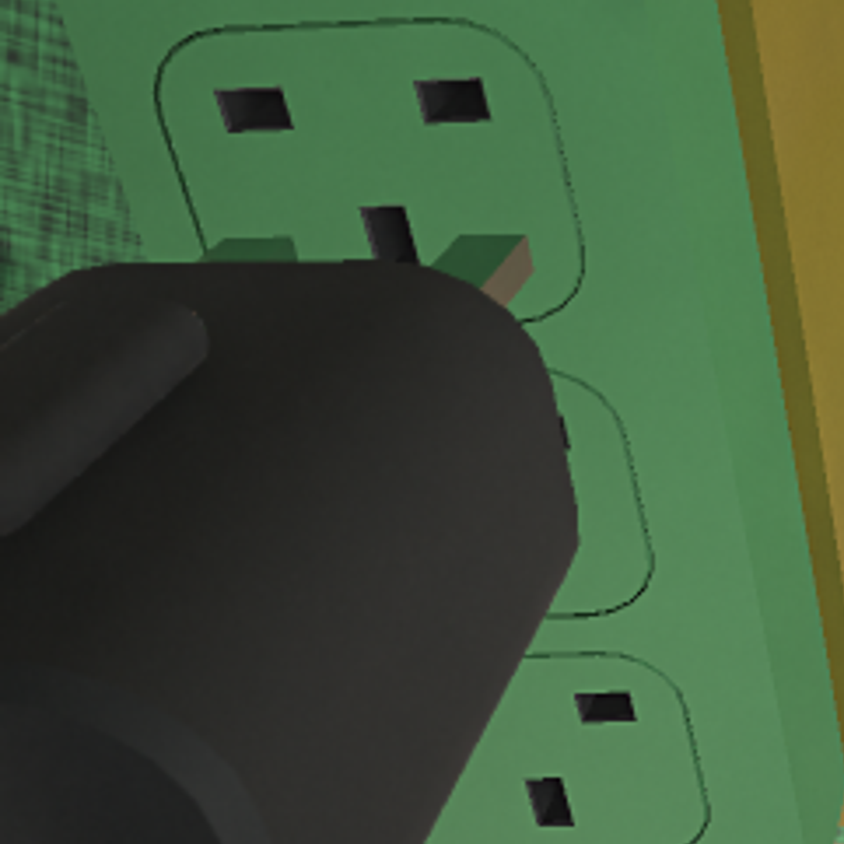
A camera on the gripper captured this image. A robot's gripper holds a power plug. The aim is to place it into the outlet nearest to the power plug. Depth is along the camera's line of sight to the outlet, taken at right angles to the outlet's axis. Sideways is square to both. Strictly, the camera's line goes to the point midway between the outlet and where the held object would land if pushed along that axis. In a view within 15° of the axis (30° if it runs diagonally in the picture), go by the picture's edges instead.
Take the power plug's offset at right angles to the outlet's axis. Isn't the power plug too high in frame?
No

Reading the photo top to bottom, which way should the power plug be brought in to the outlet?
Toward the top

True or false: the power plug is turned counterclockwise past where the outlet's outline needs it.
False

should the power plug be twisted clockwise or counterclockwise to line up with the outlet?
counterclockwise

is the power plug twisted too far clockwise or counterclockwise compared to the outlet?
clockwise

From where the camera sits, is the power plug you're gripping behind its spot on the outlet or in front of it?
In front

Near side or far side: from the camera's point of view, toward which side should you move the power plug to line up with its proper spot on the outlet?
Far side
